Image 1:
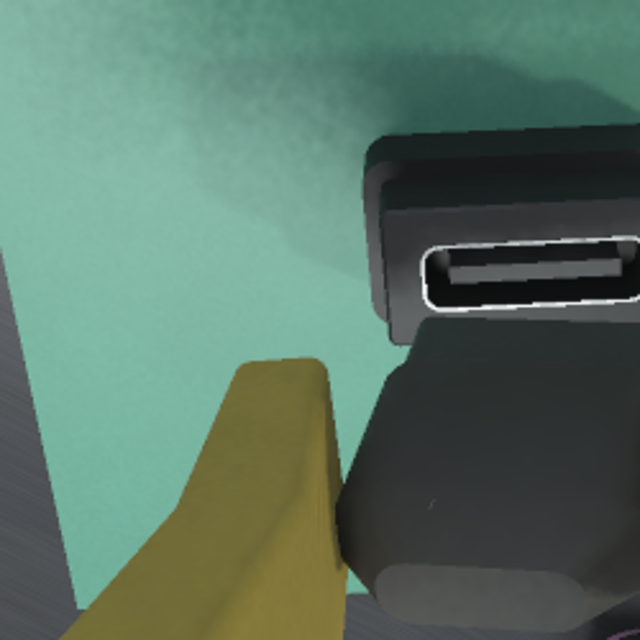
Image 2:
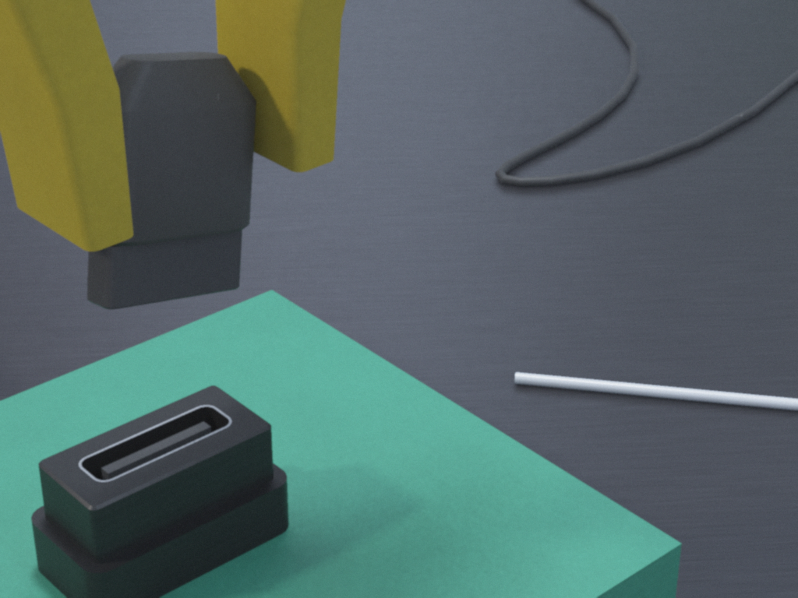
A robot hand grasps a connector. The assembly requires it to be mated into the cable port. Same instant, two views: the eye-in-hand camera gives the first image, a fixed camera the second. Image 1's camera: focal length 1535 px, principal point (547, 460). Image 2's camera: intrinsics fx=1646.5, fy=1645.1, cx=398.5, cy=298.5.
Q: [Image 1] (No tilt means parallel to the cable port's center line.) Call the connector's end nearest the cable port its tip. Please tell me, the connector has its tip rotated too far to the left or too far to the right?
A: Too far to the right.
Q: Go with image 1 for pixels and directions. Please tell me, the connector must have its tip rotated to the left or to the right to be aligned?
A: To the left.
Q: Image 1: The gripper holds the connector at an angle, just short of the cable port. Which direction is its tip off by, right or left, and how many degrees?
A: Right, 13 degrees
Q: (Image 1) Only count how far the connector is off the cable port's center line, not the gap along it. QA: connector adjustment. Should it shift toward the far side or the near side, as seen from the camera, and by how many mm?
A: Far side, 4.2 mm
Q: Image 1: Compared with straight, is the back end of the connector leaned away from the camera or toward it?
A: Away from the camera
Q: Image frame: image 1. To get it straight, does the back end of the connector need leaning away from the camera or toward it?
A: Toward the camera
